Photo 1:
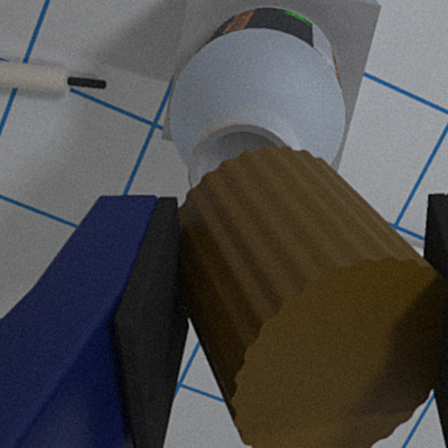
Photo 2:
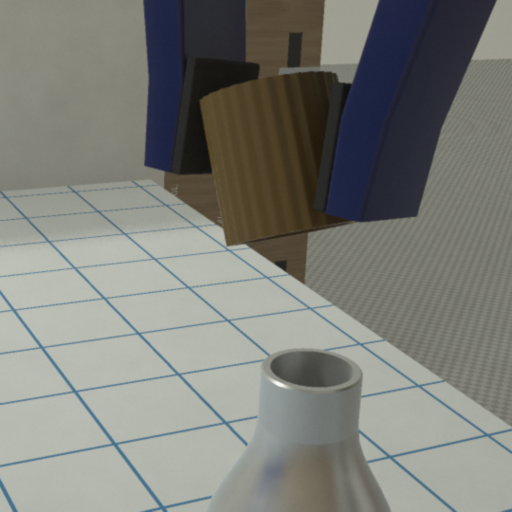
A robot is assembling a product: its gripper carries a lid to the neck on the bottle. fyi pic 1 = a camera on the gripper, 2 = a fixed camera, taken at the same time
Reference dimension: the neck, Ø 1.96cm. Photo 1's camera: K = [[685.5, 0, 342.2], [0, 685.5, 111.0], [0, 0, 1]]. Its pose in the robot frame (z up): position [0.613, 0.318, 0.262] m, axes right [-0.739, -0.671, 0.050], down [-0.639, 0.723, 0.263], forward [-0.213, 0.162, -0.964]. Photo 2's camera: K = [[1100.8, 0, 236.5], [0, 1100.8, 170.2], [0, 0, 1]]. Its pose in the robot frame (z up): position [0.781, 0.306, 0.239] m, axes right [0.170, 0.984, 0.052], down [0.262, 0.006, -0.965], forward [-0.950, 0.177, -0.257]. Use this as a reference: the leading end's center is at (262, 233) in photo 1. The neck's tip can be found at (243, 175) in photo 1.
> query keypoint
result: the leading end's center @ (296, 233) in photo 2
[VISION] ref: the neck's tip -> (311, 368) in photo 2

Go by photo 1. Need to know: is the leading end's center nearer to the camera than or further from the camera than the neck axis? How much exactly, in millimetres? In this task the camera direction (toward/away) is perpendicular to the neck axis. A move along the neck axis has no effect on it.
nearer, 2 mm
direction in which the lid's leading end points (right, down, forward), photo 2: [0.18, 0.98, -0.10]
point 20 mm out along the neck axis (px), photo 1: (231, 223)
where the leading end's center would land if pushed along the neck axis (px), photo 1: (272, 168)
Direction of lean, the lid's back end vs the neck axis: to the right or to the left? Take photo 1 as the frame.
right
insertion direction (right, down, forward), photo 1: [-0.05, -0.26, 0.96]
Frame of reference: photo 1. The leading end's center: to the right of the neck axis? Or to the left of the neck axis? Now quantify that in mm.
right, 5 mm
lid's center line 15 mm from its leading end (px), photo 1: (305, 296)
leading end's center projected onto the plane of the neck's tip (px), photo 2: (287, 362)
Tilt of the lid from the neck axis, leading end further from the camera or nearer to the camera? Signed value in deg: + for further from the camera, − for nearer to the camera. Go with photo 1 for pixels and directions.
-3
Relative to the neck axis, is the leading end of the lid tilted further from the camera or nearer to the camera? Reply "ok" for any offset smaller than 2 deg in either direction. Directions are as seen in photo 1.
nearer
